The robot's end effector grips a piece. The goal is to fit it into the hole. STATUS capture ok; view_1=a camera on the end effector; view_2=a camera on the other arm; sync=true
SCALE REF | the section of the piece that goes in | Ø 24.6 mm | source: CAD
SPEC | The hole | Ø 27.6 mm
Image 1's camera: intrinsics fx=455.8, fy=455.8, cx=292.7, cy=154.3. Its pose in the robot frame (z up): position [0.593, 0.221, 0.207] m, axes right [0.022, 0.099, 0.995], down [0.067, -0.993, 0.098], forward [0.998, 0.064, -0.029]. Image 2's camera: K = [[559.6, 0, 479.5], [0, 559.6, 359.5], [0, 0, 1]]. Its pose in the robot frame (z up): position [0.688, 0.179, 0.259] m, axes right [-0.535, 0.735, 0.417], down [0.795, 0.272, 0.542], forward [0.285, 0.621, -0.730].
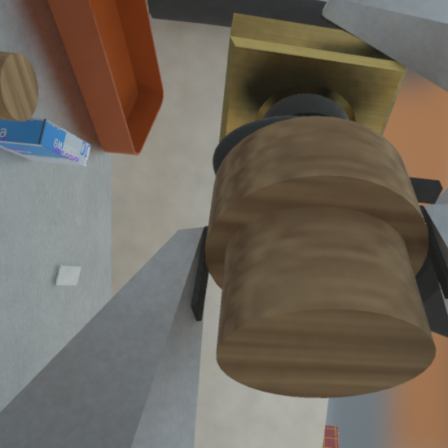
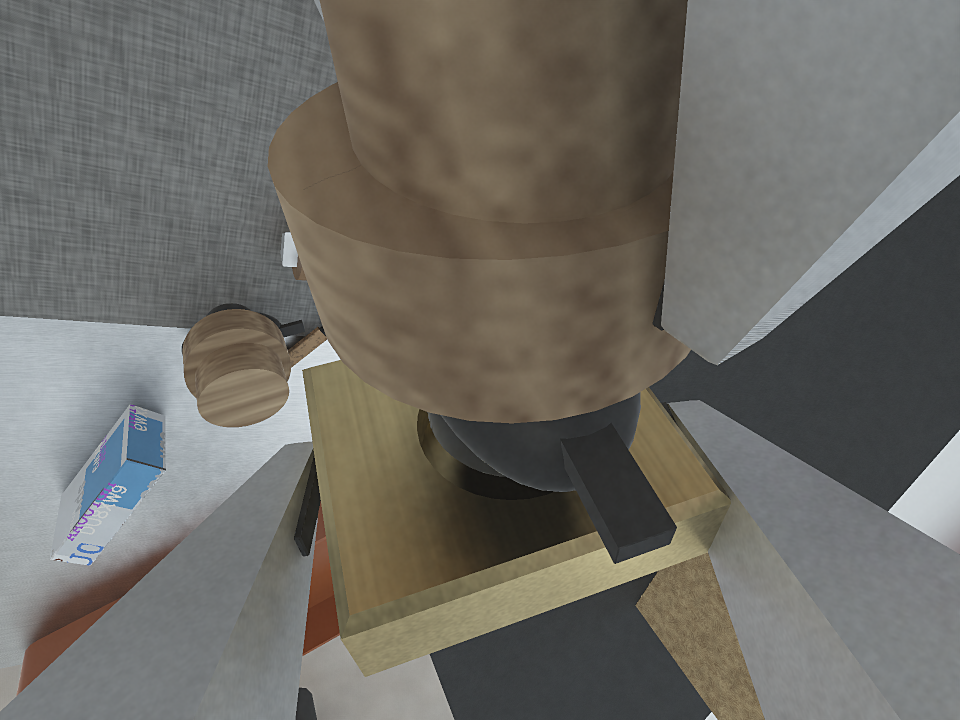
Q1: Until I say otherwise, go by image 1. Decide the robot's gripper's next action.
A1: It's lined up and straight, so push it straight in.
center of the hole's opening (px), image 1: [305, 129]
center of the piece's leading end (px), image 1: [304, 131]
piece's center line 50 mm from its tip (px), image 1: [320, 293]
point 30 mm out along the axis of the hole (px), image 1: [313, 209]
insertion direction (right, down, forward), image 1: [-0.04, -0.62, 0.78]
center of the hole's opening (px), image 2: [510, 416]
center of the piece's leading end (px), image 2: [512, 408]
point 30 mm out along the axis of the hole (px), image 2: [508, 243]
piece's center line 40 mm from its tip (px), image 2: [507, 140]
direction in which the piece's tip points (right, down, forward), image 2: [0.05, 0.70, 0.72]
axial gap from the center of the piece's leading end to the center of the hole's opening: 1.4 mm
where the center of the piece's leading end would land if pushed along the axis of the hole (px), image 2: [512, 414]
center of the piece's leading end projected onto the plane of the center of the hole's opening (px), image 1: [304, 128]
